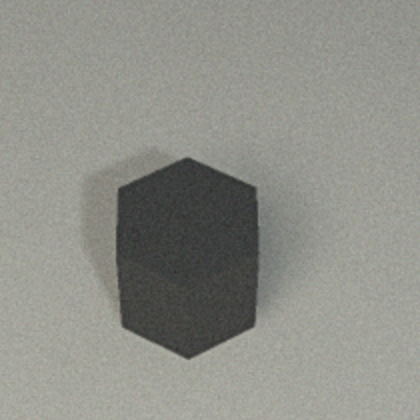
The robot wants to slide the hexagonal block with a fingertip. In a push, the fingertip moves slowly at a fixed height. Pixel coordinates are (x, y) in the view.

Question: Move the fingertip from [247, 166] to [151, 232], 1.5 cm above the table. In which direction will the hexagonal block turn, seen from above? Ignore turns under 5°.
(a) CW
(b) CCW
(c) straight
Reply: b
